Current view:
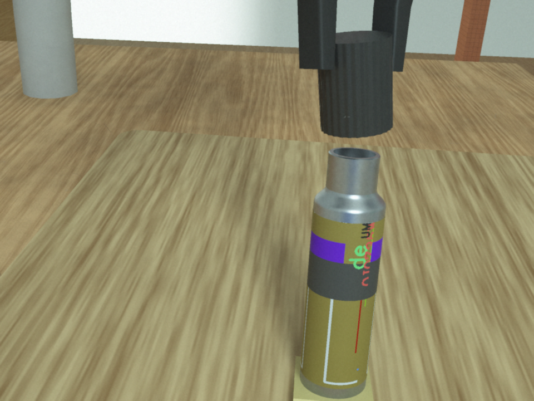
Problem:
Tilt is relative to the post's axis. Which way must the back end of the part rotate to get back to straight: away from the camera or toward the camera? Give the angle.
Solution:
Away from the camera, 7°
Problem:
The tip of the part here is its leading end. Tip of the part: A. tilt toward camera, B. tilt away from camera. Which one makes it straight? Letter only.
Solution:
A
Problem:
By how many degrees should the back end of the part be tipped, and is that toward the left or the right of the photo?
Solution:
7°, toward the right.
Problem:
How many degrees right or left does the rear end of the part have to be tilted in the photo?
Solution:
7° right.
